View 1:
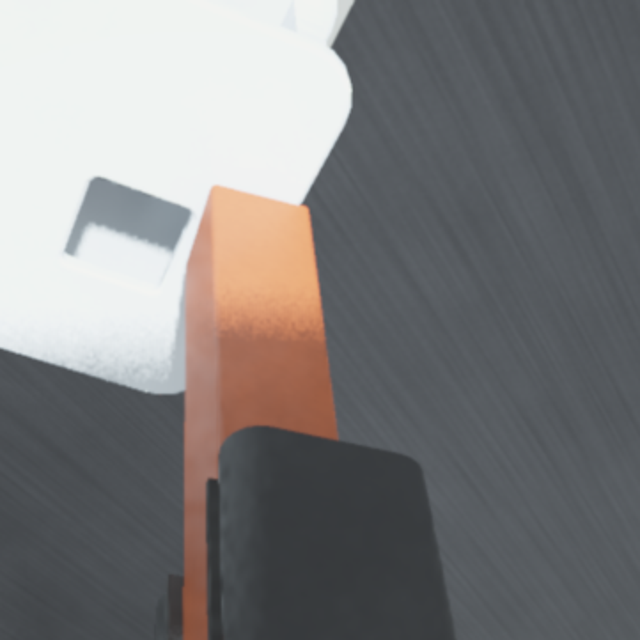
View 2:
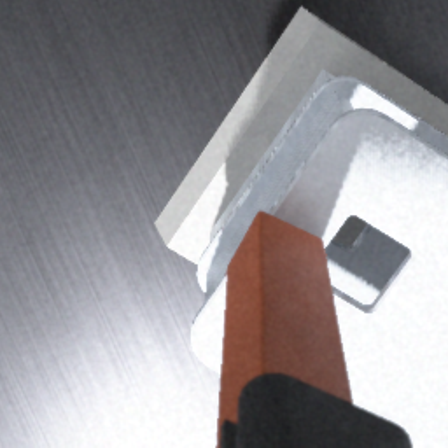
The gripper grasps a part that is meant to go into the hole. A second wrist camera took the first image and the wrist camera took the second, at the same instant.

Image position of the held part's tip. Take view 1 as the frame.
[245, 236]
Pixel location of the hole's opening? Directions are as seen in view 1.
[126, 238]
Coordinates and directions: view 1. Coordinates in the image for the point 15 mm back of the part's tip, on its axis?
[251, 332]
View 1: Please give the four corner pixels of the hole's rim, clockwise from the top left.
[91, 176], [195, 213], [157, 295], [59, 262]
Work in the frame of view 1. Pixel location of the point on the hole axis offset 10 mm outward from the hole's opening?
[120, 303]
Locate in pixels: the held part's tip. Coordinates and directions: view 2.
[275, 253]
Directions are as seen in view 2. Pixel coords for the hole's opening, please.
[361, 264]
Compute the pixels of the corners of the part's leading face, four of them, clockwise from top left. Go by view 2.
[259, 208], [325, 239], [290, 298], [225, 268]
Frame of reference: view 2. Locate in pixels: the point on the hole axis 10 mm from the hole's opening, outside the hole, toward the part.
[375, 305]
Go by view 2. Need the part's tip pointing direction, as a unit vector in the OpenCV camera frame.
[-0.01, -0.23, 0.97]
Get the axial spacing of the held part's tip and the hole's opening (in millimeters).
0.3
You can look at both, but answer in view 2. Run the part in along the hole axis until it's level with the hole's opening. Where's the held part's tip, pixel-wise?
[274, 252]
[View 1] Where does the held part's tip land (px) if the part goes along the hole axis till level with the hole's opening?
[245, 234]
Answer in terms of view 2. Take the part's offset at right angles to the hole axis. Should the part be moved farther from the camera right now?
Yes
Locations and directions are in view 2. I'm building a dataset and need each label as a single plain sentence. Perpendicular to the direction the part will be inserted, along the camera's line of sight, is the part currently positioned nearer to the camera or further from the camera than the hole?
It is positioned nearer to the camera.
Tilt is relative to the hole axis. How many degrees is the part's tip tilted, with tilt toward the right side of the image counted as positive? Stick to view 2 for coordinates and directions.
2°
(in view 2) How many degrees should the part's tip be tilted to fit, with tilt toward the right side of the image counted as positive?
-2°
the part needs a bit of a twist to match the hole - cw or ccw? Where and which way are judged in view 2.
cw
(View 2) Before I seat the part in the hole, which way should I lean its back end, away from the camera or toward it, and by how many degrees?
Toward the camera, by 2 degrees.
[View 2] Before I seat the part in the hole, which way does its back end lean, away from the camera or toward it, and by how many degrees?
Away from the camera, by 2 degrees.
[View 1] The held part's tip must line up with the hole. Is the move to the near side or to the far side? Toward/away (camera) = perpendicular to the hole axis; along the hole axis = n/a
Far side
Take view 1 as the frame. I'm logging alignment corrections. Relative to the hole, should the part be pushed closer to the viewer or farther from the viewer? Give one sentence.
It should be pushed farther from the viewer.
